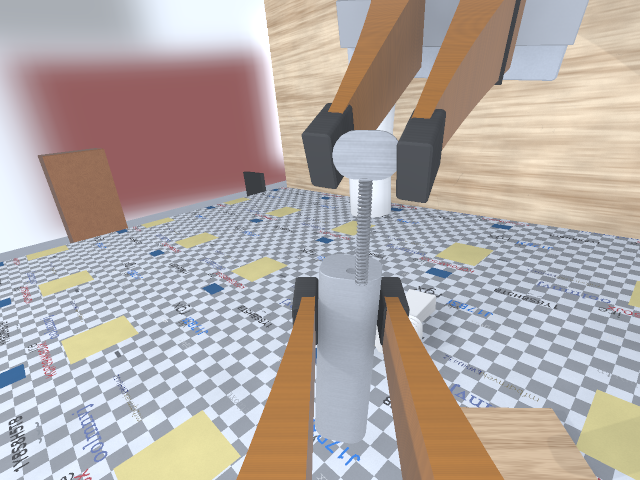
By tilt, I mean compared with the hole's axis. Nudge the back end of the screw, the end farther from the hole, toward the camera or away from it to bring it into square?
Away from it
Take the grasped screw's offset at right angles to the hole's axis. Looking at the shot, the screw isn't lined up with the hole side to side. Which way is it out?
Right
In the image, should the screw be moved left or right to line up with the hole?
Left
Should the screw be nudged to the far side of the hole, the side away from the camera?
Yes
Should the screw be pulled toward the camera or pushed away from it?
pushed
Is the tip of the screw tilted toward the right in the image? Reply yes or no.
yes
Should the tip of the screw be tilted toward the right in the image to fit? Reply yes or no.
no
